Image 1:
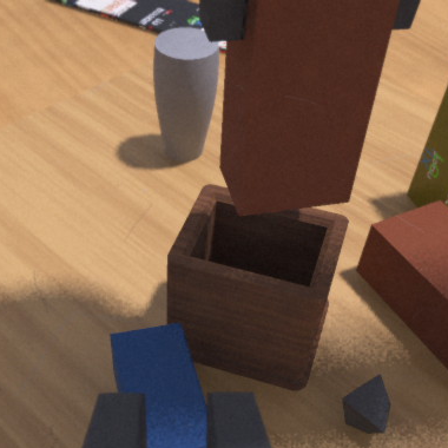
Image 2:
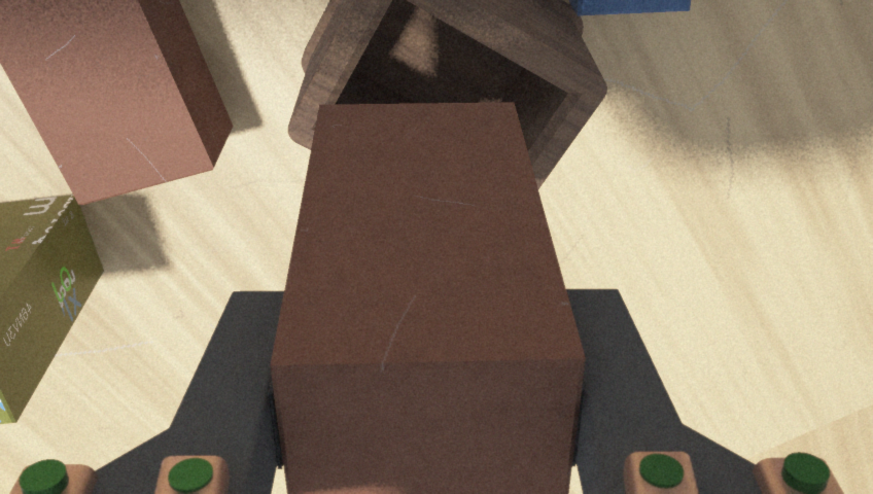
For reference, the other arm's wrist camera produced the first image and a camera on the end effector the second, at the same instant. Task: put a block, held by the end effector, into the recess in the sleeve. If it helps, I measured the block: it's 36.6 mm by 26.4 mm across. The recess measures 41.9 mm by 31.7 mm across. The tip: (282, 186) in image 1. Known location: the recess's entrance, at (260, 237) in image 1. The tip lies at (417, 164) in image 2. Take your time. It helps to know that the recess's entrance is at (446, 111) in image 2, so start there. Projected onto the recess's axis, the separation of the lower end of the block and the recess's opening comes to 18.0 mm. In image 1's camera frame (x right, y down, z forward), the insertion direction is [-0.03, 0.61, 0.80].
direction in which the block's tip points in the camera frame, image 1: [0.00, 0.63, 0.78]
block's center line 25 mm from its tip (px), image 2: (420, 230)

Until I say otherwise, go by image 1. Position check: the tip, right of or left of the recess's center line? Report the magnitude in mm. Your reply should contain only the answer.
right, 4 mm
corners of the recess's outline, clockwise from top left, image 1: (216, 196), (328, 223), (310, 283), (189, 252)
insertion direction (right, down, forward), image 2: [-0.02, -0.51, 0.86]

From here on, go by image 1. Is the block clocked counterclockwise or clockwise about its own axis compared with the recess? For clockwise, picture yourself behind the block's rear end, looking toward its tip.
counterclockwise

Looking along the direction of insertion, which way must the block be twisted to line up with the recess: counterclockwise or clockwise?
clockwise

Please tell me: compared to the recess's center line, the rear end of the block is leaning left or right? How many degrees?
left, 2°

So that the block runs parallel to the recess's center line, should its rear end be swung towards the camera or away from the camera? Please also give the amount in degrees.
towards, 1°

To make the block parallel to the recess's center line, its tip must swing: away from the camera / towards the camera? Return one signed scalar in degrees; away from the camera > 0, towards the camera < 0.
+1
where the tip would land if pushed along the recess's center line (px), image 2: (417, 128)
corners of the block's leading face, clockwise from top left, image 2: (323, 106), (509, 104), (503, 217), (331, 220)
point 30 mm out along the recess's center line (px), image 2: (450, 173)
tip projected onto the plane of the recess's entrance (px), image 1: (274, 228)

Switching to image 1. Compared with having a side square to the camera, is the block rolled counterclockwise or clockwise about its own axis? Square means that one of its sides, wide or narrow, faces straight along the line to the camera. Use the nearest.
counterclockwise

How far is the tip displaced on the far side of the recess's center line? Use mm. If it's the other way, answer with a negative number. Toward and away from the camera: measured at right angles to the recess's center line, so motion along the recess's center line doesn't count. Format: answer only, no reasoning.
+6

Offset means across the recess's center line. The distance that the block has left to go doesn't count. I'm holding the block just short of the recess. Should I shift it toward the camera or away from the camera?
I should shift it toward the camera.
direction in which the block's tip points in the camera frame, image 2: [-0.04, -0.54, 0.84]
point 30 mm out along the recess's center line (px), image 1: (272, 163)
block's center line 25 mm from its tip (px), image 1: (292, 116)

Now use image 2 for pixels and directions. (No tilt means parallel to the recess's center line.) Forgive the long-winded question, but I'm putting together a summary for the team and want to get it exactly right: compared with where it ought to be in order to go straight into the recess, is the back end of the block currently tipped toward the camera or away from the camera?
Away

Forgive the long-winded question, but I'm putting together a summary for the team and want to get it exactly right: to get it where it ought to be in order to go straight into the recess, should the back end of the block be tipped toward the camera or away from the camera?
Toward
